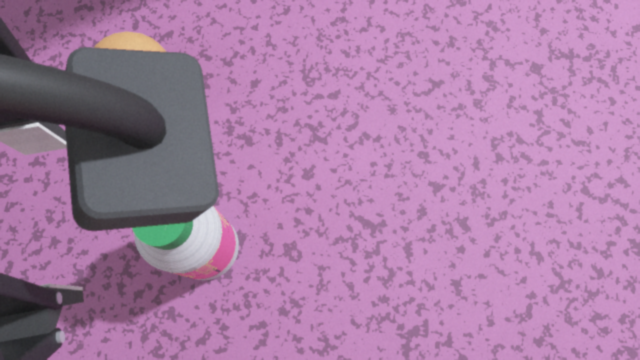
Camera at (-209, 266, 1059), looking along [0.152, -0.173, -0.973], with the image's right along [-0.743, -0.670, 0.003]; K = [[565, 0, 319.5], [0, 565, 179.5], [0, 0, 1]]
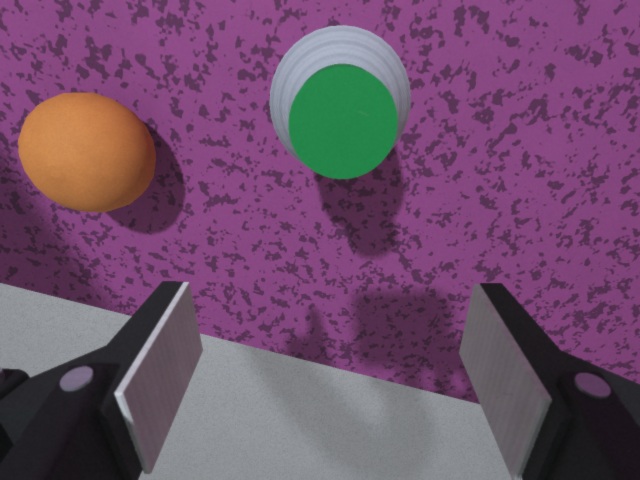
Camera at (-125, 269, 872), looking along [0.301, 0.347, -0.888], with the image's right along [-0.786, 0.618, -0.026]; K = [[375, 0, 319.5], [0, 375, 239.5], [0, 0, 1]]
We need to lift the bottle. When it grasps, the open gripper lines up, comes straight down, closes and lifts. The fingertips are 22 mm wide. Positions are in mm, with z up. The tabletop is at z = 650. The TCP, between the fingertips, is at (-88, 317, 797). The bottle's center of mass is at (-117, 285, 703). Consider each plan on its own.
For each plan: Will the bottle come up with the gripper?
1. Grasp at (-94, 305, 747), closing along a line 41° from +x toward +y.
No.
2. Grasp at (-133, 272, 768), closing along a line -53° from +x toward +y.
No.
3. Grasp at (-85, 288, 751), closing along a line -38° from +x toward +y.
No.
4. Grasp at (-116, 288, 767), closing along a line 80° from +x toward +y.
Yes.
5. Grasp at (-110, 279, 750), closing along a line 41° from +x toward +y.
Yes.
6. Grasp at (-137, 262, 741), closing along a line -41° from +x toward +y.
No.
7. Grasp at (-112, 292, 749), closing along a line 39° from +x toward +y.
Yes.
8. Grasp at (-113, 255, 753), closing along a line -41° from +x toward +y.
No.
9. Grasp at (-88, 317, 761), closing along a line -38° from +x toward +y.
No.
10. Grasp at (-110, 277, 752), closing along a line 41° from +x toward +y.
Yes.
